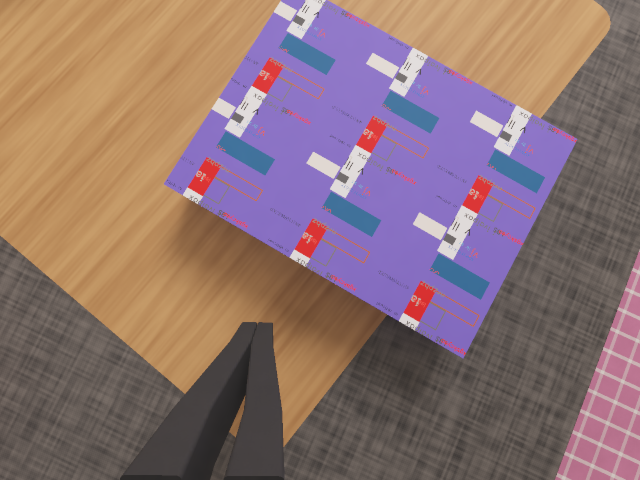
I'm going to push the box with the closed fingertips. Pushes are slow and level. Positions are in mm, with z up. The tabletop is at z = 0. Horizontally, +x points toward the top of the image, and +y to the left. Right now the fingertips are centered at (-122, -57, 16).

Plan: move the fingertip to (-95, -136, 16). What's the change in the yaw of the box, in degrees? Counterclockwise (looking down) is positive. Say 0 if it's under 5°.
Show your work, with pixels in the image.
The push goes from (257, 341) to (412, 286).
In the image, it goes mostly right.
The center of mass is at (368, 171).
The push's line passes below the center of mass.
Pushing right, below the center of mass, turns it counterclockwise.
Answer: 19

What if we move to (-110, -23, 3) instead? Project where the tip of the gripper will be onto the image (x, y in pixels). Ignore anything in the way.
(200, 312)

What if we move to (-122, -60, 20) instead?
(262, 341)

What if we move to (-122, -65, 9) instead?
(275, 338)

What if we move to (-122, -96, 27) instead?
(335, 345)

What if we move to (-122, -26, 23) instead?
(192, 344)
